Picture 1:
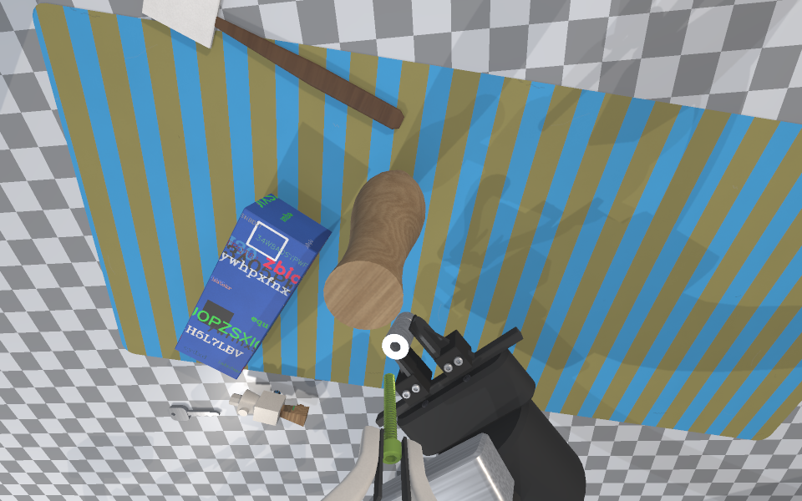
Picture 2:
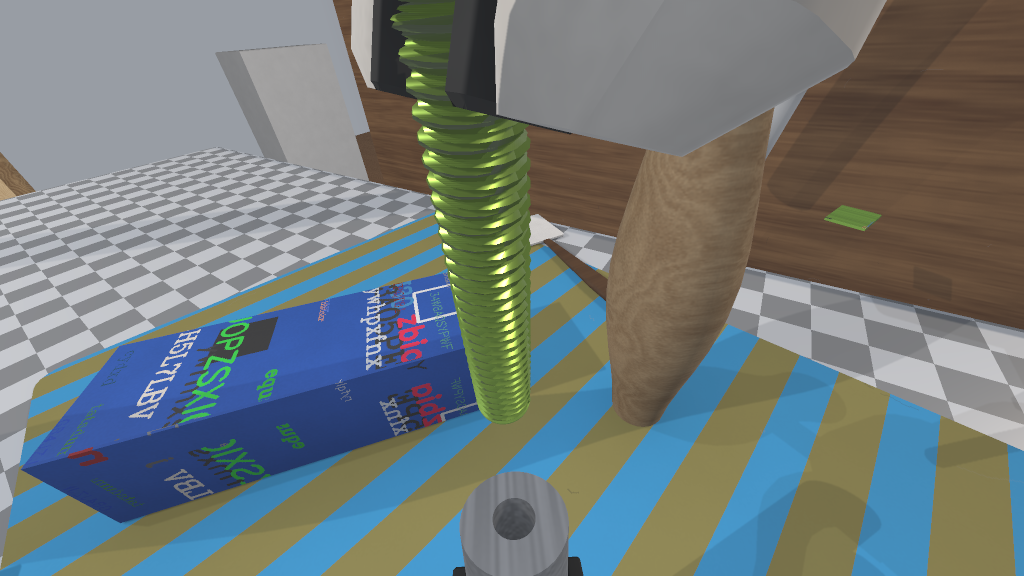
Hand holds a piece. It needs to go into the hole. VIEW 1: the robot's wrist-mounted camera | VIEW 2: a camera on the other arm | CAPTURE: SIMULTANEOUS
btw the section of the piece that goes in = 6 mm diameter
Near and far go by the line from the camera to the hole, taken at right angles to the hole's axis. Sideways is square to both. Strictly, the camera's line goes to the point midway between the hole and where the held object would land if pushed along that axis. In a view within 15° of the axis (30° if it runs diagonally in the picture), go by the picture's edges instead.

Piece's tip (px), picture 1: (389, 376)
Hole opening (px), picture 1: (395, 346)
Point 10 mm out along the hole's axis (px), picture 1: (391, 354)
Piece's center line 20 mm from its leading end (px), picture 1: (390, 411)
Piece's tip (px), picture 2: (504, 399)
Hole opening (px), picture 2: (514, 517)
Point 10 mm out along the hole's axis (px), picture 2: (510, 468)
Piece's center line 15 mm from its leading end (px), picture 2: (493, 310)
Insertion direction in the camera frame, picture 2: [0.05, 0.93, 0.37]
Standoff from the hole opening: 25.6 mm
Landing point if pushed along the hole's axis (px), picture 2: (514, 550)
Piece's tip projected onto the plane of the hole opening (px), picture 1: (399, 353)
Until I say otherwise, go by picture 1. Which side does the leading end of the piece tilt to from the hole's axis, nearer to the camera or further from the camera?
Nearer
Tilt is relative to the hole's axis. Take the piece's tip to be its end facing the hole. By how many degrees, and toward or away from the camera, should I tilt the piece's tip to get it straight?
12 degrees, away from the camera.
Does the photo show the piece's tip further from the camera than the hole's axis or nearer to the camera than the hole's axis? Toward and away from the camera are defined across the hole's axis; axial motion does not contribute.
Further
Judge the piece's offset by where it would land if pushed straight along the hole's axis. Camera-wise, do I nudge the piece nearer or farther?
nearer
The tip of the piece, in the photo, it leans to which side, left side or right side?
left
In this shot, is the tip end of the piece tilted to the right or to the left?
It's tilted to the left.
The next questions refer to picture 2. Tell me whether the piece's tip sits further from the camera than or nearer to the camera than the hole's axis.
Nearer
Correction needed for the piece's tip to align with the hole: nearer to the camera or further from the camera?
Further
